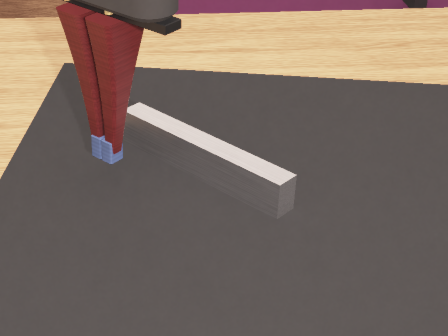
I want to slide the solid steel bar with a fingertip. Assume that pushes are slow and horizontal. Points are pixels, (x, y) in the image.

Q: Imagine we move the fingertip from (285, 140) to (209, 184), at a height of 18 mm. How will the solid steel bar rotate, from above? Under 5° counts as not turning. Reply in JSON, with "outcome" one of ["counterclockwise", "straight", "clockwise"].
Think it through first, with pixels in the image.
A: In the image, it goes mostly left.
The center of mass is at (203, 156). Projected to the push's height, it's at (203, 148).
The push's line passes below the center of mass.
Pushing left, below the center of mass, turns it clockwise.
Answer: {"outcome": "clockwise"}
